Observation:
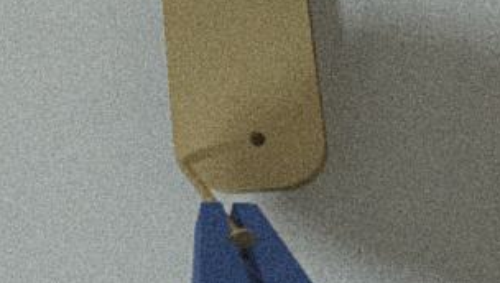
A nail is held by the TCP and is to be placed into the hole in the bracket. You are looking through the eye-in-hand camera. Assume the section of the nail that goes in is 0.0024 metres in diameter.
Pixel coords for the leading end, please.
(181, 161)

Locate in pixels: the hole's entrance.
(257, 139)

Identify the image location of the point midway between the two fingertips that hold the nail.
(223, 212)

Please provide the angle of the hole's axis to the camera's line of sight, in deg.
11

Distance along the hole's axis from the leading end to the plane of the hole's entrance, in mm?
Hard to tell from nearly end-on: roughly 0 to 6 mm. A look from the side would settle it.

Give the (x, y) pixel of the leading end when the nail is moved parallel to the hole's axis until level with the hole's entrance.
(181, 161)

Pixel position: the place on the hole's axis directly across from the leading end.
(257, 138)

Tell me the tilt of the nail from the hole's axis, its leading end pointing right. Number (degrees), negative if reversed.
-24

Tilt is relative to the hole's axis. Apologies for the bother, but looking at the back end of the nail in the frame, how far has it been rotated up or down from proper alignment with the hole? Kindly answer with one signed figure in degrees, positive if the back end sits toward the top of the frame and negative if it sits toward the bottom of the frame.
-23°

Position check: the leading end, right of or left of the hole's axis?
left

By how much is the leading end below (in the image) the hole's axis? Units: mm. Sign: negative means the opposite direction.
4
